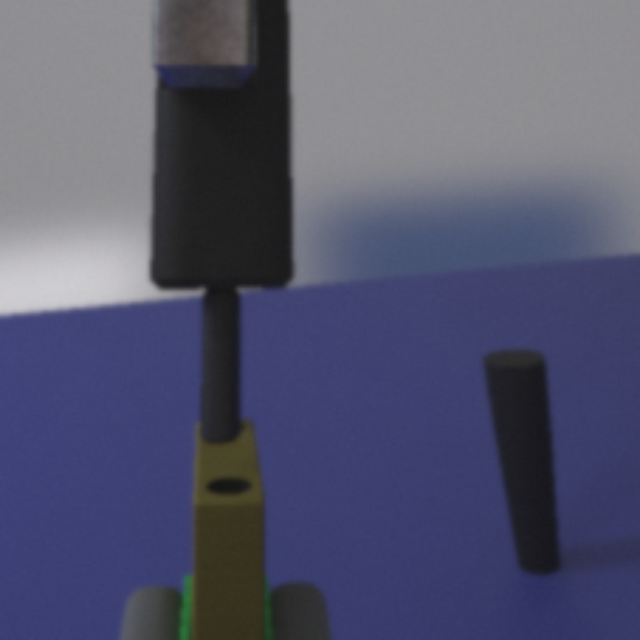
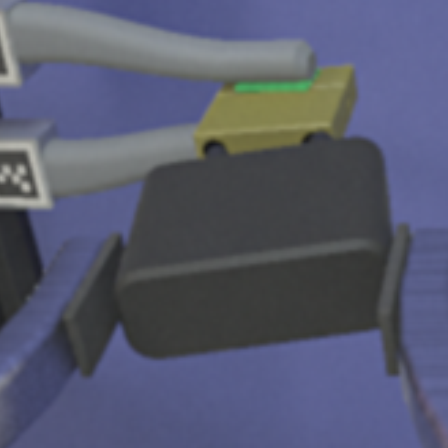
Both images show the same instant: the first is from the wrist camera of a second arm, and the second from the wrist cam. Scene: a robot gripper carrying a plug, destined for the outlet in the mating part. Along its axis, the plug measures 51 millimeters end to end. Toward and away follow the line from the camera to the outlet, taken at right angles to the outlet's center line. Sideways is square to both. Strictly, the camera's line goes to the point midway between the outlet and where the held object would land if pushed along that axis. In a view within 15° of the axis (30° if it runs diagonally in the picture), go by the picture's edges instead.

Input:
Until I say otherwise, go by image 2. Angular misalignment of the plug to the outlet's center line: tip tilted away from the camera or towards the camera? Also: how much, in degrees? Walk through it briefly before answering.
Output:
Tip at (269, 148)
50 mm back along its center line: (256, 300)
If it were straight, that would be at (200, 305)
The difference has a component of 24.5 px towards the camera
At about 5.54 px/mm, that's 24.5 / 5.54 = 4.4 mm
Its back end leans asin(4.4 / 50) = 5° that way, so its tip points away from the camera
Final answer: Away, 5°

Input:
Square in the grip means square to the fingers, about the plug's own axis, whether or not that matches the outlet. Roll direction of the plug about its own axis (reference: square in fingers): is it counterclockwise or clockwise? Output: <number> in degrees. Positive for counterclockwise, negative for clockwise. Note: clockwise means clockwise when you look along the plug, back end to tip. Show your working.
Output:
Across its tip, its midline runs from (207, 157) to (333, 139)
Square in the fingers, that would run from (207, 155) to (333, 140)
So it's rolled about 2° counterclockwise
Final answer: 2

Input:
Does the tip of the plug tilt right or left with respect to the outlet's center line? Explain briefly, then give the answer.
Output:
Tip at (269, 148)
50 mm back along its center line: (256, 300)
If it were straight, that would be at (200, 305)
The difference has a component of 49.2 px right
At about 6.9 px/mm, that's 49.2 / 6.9 = 7.1 mm
Its back end leans asin(7.1 / 50) = 8° that way, so its tip points left
Final answer: Left

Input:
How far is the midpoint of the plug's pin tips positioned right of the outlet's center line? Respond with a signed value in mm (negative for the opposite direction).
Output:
1.0

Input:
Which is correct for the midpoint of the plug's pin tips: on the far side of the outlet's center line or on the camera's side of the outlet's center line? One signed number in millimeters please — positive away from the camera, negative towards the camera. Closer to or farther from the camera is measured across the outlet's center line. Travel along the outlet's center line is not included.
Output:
-1.7
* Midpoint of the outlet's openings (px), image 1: (227, 454)
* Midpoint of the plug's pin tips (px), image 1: (219, 428)
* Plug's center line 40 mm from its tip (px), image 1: (222, 96)
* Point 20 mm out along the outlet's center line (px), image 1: (228, 275)
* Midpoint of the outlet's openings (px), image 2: (263, 147)
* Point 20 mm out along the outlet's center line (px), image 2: (238, 201)
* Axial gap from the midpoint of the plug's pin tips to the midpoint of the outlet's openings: 2.2 mm
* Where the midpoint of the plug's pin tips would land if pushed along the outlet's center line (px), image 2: (272, 142)
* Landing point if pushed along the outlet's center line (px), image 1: (219, 449)
